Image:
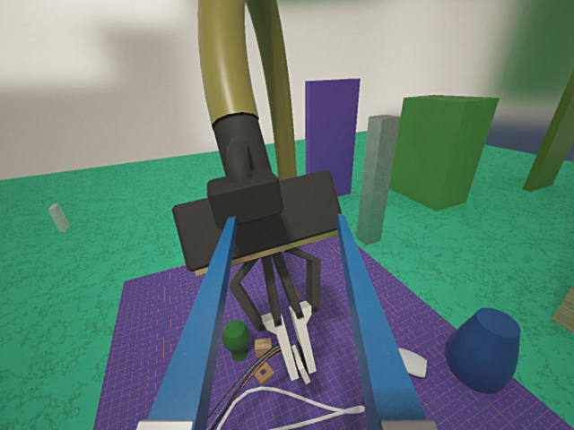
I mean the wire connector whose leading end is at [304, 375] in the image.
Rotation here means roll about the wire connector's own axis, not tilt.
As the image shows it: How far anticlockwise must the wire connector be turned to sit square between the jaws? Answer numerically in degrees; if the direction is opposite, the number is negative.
-10
